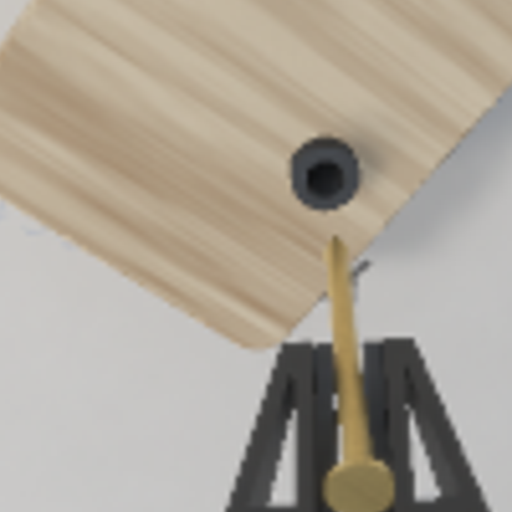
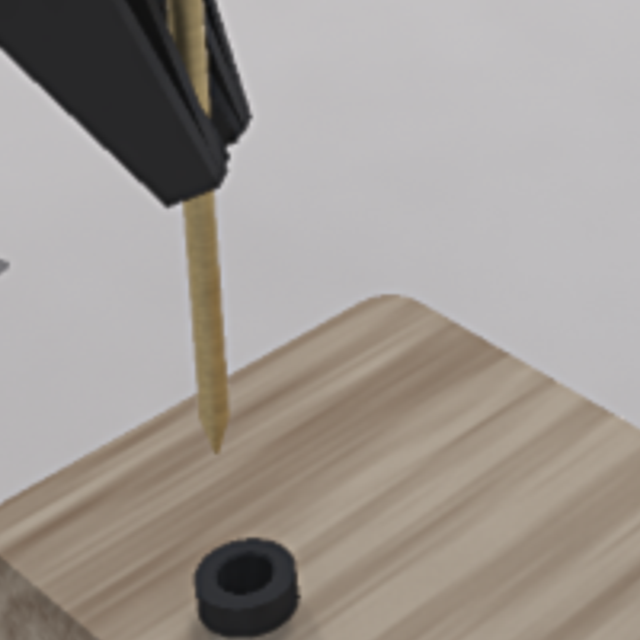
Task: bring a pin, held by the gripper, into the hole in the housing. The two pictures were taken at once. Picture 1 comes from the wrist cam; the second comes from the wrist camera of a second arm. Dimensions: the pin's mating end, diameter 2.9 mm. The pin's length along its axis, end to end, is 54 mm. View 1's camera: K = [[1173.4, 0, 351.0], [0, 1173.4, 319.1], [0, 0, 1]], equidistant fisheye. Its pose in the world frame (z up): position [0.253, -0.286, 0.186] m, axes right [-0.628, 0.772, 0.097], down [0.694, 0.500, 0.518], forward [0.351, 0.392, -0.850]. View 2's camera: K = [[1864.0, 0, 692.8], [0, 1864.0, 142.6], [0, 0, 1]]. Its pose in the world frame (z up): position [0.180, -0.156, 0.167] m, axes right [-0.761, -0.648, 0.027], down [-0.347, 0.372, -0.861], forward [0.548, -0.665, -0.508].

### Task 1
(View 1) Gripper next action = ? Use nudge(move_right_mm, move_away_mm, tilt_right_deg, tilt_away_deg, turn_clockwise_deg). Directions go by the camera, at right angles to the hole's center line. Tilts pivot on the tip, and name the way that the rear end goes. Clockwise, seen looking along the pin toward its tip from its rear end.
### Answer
nudge(0.2, -1.2, 2, 2, 0)
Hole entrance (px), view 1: [326, 179]
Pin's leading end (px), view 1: [335, 236]
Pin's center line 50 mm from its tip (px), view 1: [357, 467]
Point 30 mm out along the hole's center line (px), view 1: [345, 284]
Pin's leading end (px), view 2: [217, 452]
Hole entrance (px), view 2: [245, 572]
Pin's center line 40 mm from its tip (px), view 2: [189, 72]
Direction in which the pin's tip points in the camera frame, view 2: [-0.06, 0.88, 0.47]
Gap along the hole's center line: 15 mm
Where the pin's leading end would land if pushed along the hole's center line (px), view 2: [232, 572]
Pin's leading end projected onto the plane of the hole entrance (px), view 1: [326, 187]
